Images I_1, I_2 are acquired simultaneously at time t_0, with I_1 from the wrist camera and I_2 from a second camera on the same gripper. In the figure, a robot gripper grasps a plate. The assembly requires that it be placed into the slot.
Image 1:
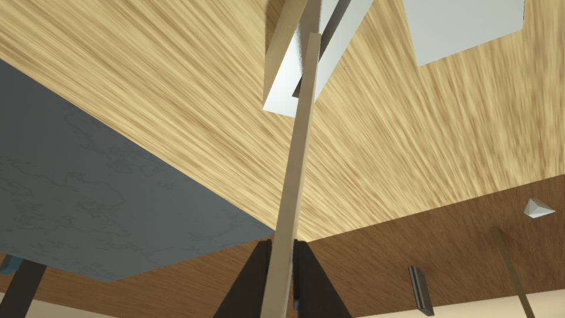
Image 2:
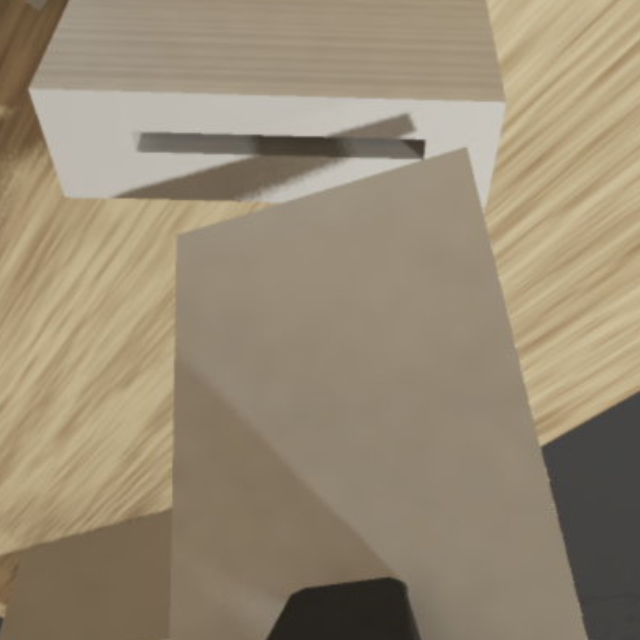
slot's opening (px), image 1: x=318, y=53
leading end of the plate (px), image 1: x=310, y=87
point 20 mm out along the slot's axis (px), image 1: x=321, y=83
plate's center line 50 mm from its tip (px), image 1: x=295, y=189
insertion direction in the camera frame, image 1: [0.00, -0.80, 0.61]
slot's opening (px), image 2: x=280, y=145
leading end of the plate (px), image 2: x=319, y=199
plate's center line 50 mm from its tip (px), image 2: x=346, y=453
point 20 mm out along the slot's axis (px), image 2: x=272, y=216
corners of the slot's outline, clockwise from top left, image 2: x=131, y=131, x=426, y=139, x=423, y=159, x=135, y=152
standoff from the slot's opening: 14.2 mm
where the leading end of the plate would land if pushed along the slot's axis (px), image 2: x=322, y=150
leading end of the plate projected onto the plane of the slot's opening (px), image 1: x=309, y=66

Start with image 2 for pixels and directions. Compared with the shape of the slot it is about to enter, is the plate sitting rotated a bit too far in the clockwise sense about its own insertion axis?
No

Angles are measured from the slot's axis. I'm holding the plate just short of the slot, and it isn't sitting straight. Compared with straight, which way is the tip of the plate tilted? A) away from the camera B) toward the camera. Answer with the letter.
B

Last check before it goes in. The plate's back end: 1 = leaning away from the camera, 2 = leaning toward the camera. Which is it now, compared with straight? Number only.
1

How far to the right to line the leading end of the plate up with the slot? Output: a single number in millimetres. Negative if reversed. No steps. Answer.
-7.9

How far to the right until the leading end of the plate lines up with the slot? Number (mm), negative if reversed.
-7.9

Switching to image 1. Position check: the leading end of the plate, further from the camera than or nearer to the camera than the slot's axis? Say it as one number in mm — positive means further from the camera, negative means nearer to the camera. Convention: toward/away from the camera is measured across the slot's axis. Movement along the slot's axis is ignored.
+6.5

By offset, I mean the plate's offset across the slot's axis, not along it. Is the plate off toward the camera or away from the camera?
away from the camera
